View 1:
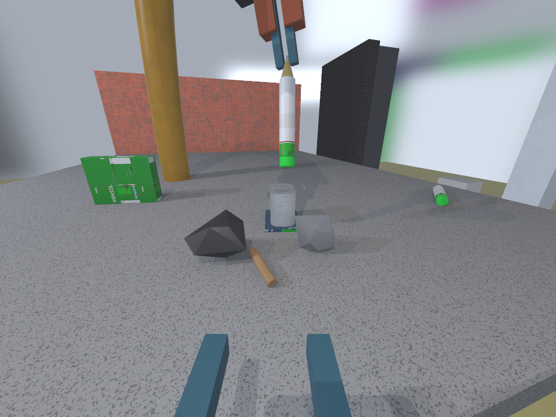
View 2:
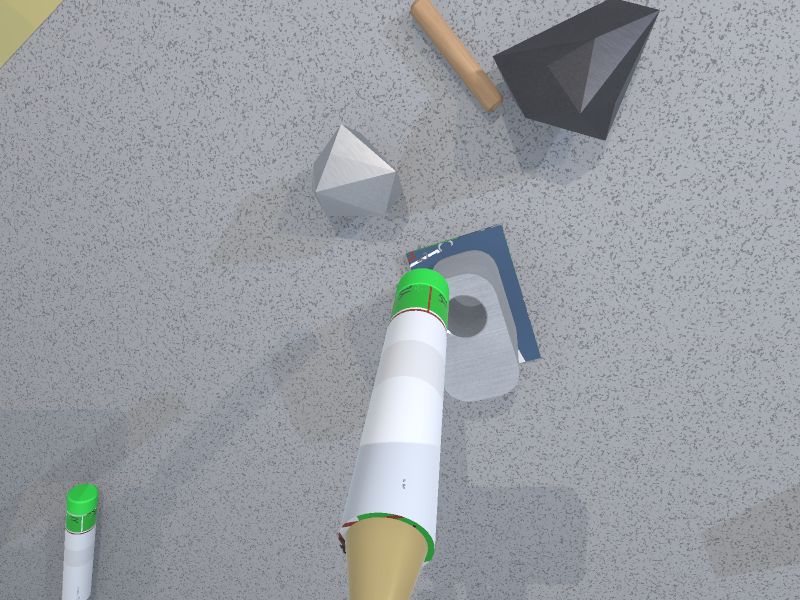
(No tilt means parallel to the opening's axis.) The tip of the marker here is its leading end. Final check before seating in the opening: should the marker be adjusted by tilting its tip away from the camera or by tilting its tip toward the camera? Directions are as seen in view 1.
It should be adjusted by tilting its tip 13° away from the camera.
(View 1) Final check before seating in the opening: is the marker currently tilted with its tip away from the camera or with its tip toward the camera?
It is tilted with its tip 13° toward the camera.
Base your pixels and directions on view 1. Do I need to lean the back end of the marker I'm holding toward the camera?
Yes.
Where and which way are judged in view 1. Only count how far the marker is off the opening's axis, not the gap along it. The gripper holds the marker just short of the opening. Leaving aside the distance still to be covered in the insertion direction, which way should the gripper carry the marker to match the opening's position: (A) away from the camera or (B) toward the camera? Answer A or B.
A
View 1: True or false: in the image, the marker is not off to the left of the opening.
True
